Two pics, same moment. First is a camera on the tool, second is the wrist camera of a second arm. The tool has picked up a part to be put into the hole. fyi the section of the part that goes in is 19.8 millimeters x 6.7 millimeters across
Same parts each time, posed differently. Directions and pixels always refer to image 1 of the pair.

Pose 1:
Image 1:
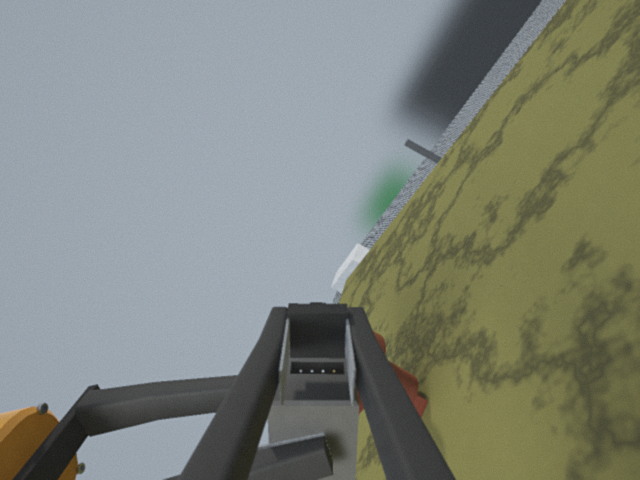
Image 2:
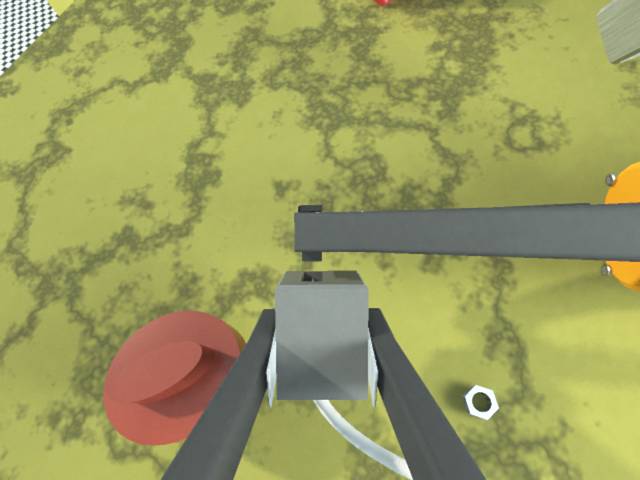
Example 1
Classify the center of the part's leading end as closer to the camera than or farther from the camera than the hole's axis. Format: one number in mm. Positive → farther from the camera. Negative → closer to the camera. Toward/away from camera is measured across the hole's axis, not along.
0.0
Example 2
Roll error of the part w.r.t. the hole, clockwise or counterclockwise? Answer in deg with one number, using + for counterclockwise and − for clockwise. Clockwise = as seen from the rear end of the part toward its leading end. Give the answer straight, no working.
0
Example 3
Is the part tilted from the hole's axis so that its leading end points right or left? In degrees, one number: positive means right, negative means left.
0

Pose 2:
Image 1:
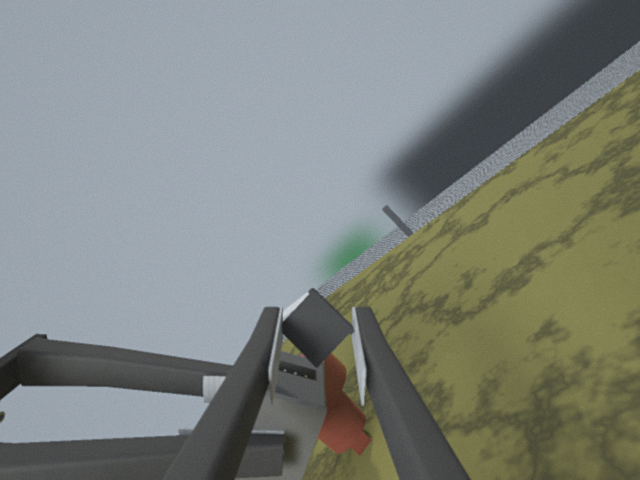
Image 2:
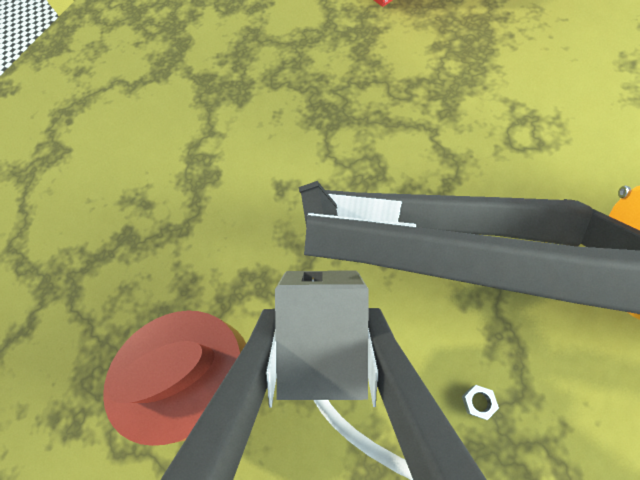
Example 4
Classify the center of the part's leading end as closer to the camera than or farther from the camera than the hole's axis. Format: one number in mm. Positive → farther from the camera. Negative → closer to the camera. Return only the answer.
-5.3
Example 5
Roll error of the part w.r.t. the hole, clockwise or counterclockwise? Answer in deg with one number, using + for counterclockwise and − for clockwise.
-19
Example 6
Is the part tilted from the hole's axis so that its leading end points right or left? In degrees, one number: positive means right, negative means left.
-24

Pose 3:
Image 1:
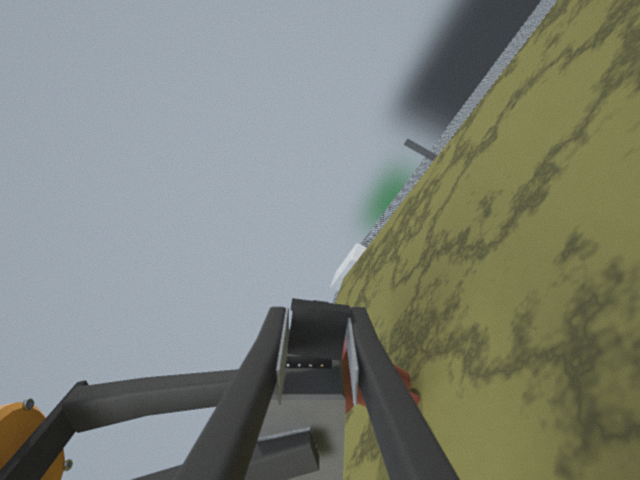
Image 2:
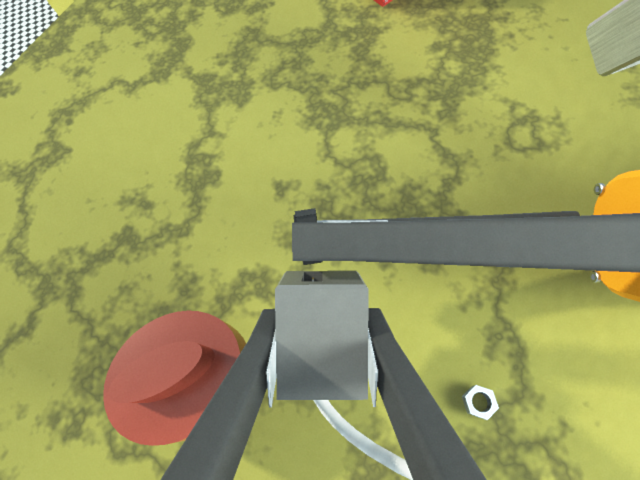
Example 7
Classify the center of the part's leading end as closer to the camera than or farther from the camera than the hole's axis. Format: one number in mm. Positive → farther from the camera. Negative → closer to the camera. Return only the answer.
-0.4
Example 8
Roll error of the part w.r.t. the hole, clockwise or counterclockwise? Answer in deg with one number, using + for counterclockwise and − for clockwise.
0
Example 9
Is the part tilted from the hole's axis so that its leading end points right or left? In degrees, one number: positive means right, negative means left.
-8

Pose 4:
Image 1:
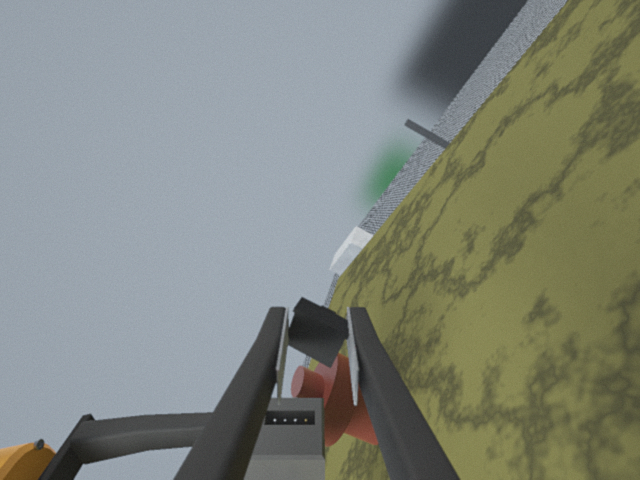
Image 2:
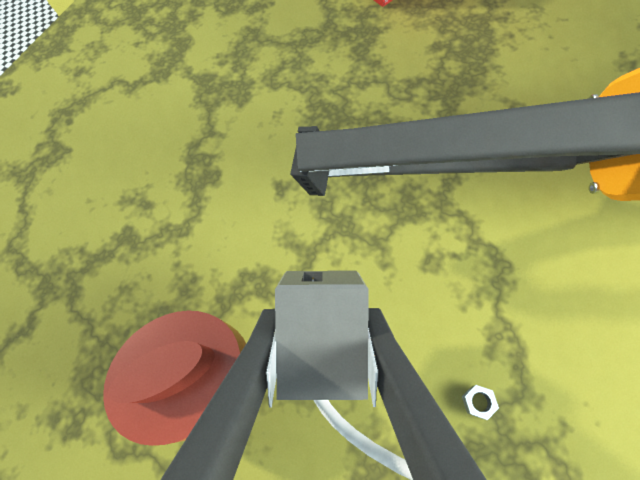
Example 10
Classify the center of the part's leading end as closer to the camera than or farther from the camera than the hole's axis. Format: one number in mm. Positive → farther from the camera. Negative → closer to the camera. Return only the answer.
1.0
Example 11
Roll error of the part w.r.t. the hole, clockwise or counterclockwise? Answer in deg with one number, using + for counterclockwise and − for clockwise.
-20
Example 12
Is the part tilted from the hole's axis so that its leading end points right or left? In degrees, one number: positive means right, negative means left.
-16
